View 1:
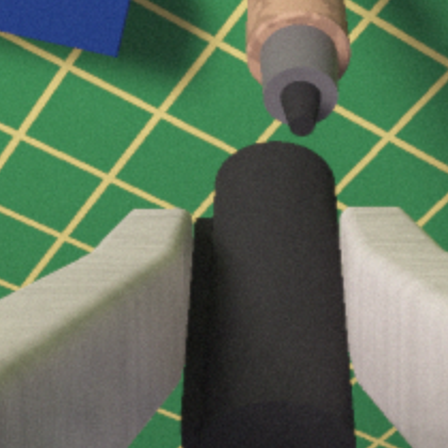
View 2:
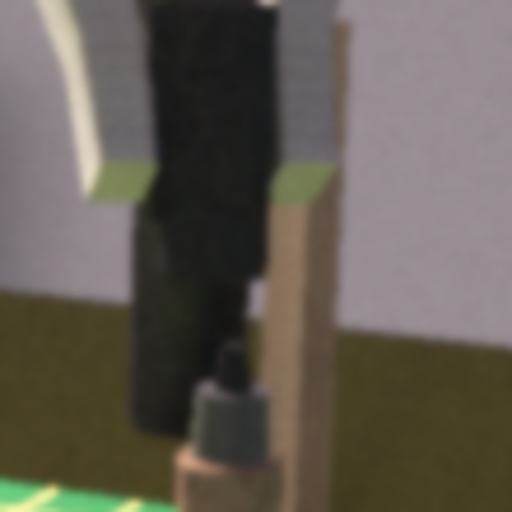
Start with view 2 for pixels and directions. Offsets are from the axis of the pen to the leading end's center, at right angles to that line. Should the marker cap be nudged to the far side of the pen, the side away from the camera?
Yes

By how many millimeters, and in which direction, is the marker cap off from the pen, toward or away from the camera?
2.3 mm toward the camera

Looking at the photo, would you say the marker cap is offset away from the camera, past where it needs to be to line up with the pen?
No

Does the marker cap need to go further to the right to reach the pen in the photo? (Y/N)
Y
